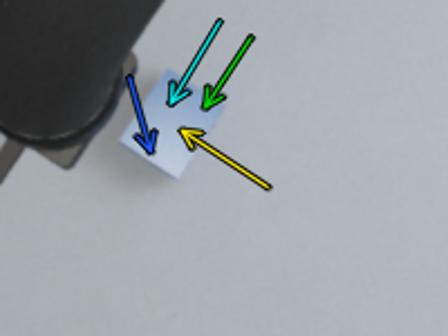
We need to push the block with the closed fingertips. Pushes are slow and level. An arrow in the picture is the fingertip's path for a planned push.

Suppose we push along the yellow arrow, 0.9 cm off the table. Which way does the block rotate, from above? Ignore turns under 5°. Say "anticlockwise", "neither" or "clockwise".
neither
